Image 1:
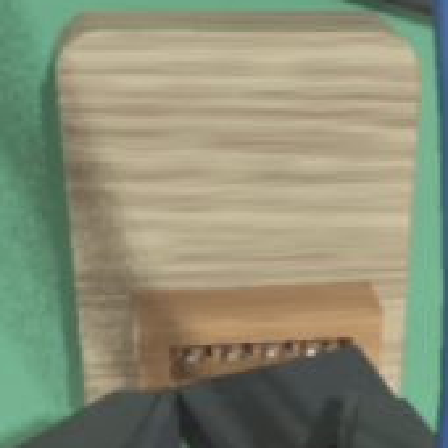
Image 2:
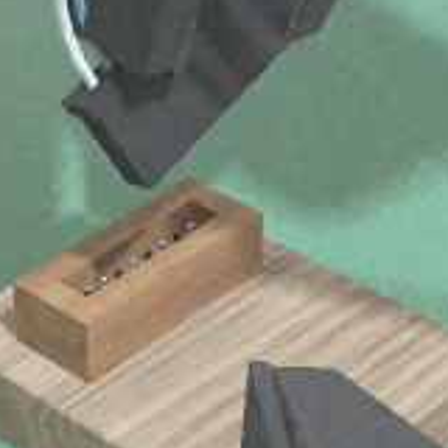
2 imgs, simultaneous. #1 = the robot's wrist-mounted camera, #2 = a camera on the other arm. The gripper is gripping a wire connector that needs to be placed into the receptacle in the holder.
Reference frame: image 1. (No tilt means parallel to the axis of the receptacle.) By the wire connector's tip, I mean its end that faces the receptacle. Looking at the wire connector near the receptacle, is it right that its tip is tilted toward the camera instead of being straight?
Yes
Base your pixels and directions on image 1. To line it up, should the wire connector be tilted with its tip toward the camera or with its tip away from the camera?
Tilt it 27° with its tip away from the camera.
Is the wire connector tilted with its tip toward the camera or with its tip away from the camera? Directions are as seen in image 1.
It's tilted 27° with its tip toward the camera.
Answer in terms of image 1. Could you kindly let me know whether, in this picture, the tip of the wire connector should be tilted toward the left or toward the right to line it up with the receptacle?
The tip should be tilted toward the right.
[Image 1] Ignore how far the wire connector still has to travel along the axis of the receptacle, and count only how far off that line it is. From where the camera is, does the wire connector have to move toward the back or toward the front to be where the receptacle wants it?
back
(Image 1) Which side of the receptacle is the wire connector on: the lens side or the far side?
the lens side
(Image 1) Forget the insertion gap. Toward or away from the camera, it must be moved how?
Away from the camera
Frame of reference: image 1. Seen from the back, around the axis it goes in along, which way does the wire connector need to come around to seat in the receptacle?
Counterclockwise
